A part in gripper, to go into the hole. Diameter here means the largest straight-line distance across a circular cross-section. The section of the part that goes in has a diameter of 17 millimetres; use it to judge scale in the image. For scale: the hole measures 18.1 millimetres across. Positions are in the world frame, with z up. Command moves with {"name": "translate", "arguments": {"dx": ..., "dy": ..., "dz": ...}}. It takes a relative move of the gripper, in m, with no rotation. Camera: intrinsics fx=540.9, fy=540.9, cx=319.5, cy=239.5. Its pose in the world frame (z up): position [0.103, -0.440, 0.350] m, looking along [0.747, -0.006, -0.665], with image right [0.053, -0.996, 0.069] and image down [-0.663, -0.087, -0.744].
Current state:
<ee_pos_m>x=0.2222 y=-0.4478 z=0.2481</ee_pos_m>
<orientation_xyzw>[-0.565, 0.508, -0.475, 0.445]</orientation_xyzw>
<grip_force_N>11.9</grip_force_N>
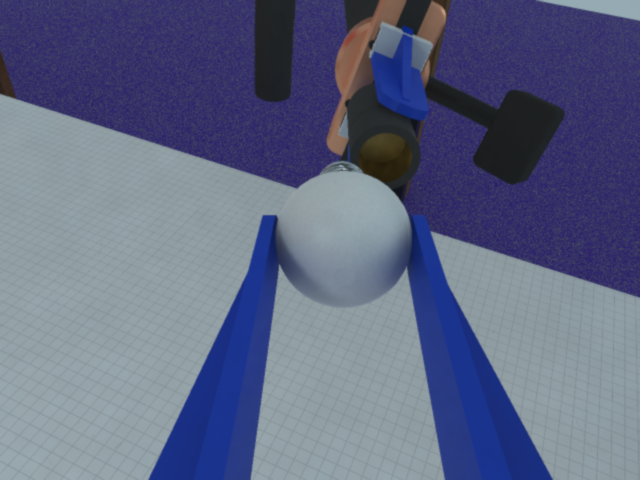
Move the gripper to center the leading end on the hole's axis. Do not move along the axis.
{"name": "translate", "arguments": {"dx": 0.0016, "dy": -0.0140, "dz": 0.0080}}

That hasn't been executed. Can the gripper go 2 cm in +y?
{"name": "translate", "arguments": {"dx": 0.0000, "dy": 0.0200, "dz": 0.0000}}
